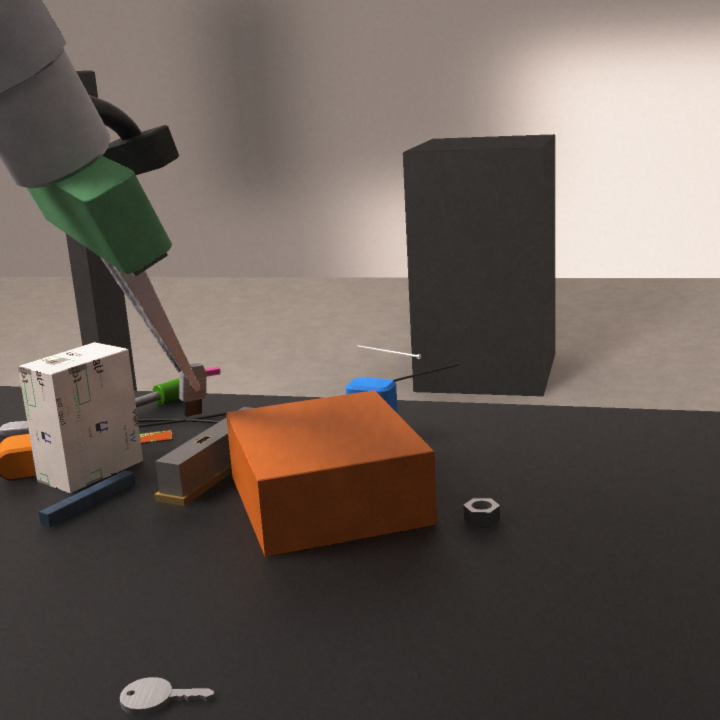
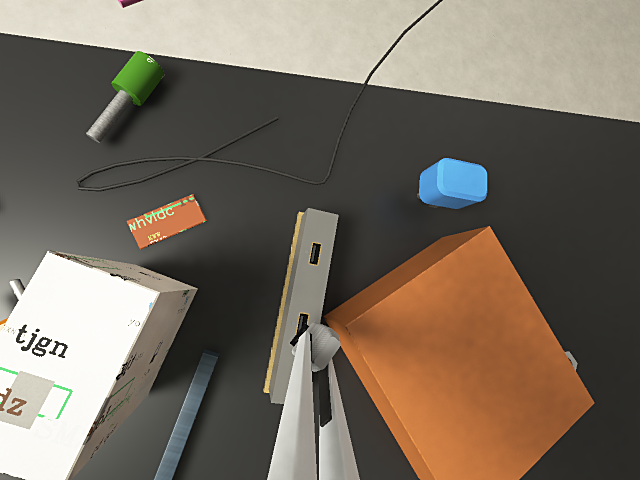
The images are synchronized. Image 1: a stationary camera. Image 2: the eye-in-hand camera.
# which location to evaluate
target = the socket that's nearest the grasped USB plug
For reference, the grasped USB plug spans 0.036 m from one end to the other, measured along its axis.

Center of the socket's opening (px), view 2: x=302, y=324

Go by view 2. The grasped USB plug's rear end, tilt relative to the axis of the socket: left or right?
Right

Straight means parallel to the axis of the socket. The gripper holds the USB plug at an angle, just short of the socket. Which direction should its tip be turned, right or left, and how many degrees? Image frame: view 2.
Right, 8 degrees
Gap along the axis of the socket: 19.9 mm

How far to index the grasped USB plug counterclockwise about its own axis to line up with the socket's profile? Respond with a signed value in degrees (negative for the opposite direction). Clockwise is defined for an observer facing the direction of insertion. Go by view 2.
30

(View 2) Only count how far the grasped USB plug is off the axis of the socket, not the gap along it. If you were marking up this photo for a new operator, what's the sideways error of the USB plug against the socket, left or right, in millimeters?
Left, 4.3 mm

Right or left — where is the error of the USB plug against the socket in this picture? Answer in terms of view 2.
Left
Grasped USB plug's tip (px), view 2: x=300, y=335
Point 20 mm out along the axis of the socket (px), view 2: x=308, y=329
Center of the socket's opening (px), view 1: x=203, y=439
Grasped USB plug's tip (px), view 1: x=192, y=414
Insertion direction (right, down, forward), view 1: [0.06, 0.95, 0.29]
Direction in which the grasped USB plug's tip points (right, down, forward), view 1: [-0.07, 0.93, 0.36]
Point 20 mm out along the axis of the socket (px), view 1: x=200, y=412
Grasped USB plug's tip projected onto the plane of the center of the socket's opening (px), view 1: x=195, y=441

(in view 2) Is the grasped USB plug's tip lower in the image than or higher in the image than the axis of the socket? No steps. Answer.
Lower

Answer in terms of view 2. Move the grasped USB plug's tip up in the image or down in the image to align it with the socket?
Up
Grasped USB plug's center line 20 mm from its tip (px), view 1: x=193, y=387
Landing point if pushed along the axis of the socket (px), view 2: x=294, y=330
